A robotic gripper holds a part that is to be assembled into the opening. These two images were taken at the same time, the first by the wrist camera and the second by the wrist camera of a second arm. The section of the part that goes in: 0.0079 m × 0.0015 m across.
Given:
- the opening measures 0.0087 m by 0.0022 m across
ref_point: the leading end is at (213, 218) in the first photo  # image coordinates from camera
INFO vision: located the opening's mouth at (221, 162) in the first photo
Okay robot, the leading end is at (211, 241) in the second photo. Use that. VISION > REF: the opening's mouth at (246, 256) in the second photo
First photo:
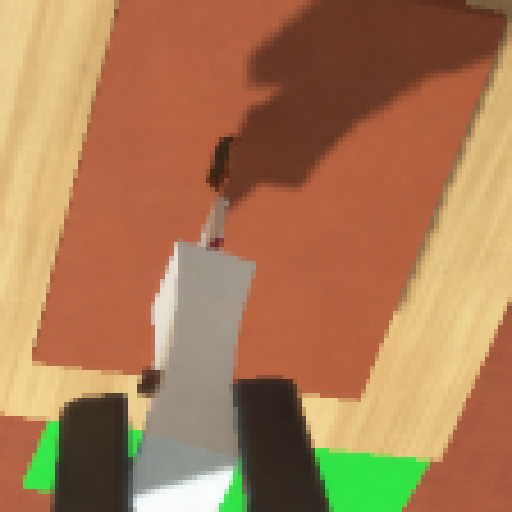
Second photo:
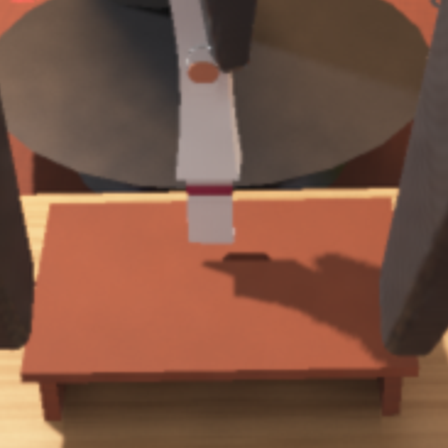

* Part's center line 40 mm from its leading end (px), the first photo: (185, 429)
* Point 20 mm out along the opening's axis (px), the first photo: (235, 258)
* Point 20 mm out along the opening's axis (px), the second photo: (245, 163)
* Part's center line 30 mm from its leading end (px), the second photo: (206, 81)
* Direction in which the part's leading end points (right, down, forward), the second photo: [0.02, 0.87, 0.49]
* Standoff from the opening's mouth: 3.7 mm
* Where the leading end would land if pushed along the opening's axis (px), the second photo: (211, 257)
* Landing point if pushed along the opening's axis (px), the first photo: (211, 201)
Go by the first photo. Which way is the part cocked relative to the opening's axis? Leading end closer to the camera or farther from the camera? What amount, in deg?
Farther, 3°
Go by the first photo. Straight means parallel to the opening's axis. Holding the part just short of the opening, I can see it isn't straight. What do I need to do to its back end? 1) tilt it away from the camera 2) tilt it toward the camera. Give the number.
1
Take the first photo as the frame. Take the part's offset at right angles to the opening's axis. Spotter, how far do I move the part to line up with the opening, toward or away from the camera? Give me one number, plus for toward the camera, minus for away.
+5.9 mm
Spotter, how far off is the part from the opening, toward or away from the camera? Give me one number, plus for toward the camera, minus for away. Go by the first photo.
-5.9 mm
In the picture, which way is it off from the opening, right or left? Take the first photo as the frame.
left
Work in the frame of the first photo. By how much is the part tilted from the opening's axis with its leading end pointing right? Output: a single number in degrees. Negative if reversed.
9
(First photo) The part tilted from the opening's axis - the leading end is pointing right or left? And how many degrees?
Right, 9°
